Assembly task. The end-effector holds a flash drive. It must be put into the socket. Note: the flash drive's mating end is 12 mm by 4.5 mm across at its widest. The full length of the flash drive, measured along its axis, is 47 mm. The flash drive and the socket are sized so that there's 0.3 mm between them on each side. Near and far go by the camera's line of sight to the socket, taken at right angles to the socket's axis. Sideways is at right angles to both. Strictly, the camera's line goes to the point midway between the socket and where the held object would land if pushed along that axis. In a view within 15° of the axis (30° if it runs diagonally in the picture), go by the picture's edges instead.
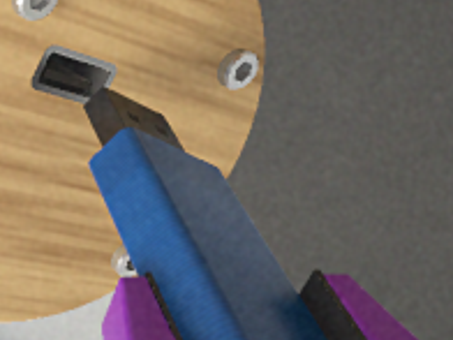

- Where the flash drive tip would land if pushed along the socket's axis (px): (93, 93)
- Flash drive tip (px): (123, 110)
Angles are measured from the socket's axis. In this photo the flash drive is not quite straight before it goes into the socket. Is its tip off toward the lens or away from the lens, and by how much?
Away from the lens, 8°
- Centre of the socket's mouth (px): (74, 76)
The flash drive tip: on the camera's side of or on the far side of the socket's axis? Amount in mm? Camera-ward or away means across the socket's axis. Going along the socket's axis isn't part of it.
5.2 mm to the far side
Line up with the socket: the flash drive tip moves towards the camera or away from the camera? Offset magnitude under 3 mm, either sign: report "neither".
Towards
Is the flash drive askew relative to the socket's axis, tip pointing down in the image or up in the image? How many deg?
21 degrees up
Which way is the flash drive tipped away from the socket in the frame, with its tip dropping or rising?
rising
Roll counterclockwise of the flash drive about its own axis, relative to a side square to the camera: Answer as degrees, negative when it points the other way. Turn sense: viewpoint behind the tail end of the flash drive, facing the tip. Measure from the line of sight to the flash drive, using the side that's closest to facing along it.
+27
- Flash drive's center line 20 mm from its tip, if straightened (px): (230, 173)
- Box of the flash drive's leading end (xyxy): [81, 84, 164, 135]
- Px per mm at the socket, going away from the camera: 4.9
